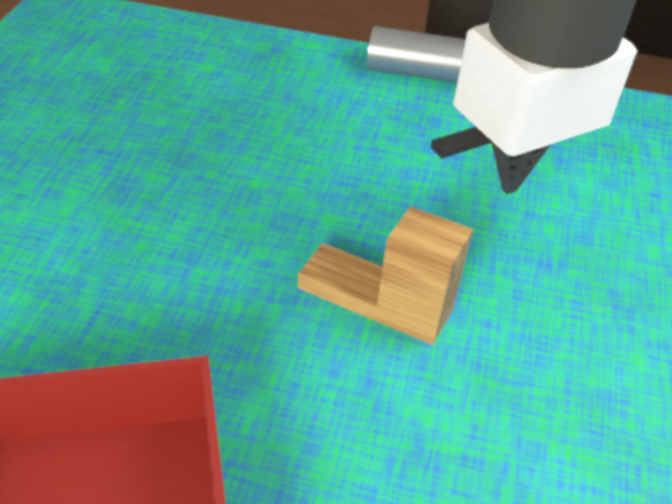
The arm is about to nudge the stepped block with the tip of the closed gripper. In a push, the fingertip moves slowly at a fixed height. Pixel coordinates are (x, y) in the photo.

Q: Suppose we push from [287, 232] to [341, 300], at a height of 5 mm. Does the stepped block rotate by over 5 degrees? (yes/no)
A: yes
